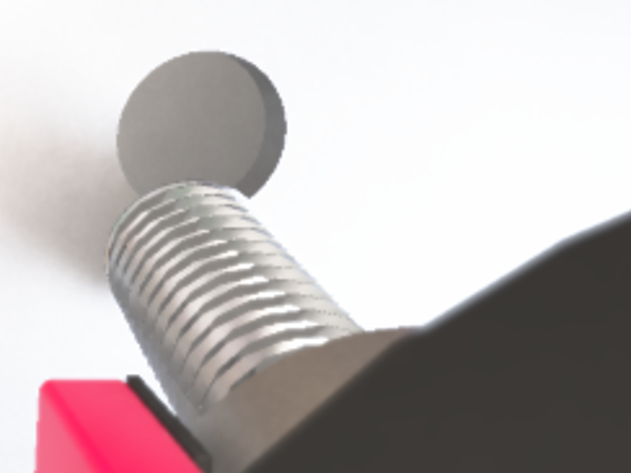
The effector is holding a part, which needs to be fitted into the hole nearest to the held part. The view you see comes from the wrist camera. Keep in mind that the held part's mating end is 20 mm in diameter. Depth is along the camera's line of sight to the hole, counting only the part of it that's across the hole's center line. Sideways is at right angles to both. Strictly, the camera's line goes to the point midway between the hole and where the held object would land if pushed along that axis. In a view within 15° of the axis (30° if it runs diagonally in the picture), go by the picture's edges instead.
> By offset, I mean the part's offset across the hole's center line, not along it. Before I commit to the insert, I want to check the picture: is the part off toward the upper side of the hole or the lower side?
It's off toward the lower side in the picture.
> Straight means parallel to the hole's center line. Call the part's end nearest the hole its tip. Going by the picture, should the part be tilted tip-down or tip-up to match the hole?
tip-down
